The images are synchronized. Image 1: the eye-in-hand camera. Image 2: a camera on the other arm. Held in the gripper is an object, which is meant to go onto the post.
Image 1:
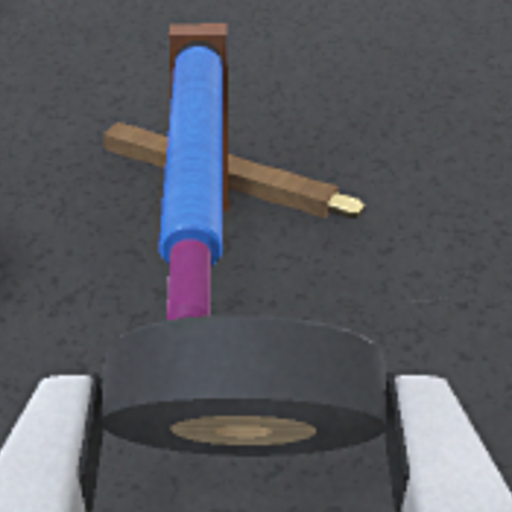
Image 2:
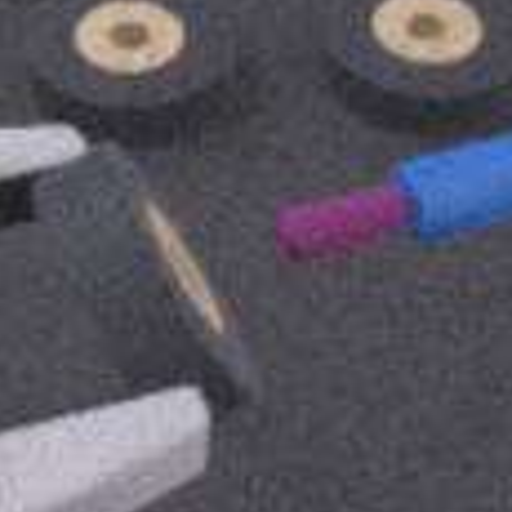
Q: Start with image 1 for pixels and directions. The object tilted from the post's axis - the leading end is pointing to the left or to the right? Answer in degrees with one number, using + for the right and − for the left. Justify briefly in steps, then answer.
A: Leading end at (244, 357)
10 mm back along its center line: (243, 426)
If it were straight, that would be at (246, 411)
The difference has a component of 1.9 px to the left
At about 7.47 px/mm, that's 1.9 / 7.47 = 0.3 mm
Its tail end leans asin(0.3 / 10) = 2° that way, so its leading end points to the right
Answer: 2

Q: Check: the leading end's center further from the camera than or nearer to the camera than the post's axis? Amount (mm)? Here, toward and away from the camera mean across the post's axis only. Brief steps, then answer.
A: Image 1: leading end at (244, 357), post at (188, 325)
Image 2: leading end at (184, 265), post at (279, 240)
Let g be the gap along the axis, d the offset away from image 1's camera, and s the offset to the right in image 1
s ≈ 8.5 mm
In image 1 it looks 4.3 mm out along the axis: 0.7 g + 0.71 d - 0.03 s = 4.3
In image 2 it looks 12.7 mm out along the axis: 0.95 g + 0.23 d - 0.19 s = 12.7
Solving: g = 17.8 mm, d = -11.1 mm
Answer: Nearer, 11.1 mm

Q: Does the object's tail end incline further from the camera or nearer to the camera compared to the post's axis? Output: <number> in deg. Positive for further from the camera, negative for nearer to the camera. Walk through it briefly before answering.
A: If it were straight, the object would be seen about 47° from end-on
It's seen about 74° from end-on
Its tail end leans 74 - 47 = 27° further from the camera, so its leading end points nearer to the camera
Answer: 27

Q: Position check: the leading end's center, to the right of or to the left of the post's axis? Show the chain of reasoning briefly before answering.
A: Leading end at (244, 357), post at (188, 325)
Gap along the axis ≈ 17.6 mm
Pushed straight on, it lands at (241, 276)
Its miss has a component of 53.8 px to the right
Scale that way ≈ 6.32 px/mm
Offset = 53.8 / 6.32 = 8.5 mm
Answer: Right
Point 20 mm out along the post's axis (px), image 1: (184, 419)
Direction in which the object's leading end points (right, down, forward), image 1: [0.02, -0.85, 0.52]
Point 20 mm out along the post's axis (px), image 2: (143, 278)
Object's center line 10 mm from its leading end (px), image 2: (118, 305)
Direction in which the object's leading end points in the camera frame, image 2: [0.85, -0.53, -0.08]
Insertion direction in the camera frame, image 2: [0.94, -0.22, 0.26]
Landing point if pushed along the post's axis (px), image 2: (309, 231)

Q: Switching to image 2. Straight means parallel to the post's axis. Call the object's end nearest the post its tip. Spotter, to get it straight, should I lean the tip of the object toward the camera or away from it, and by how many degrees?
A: Away from the camera, 23°
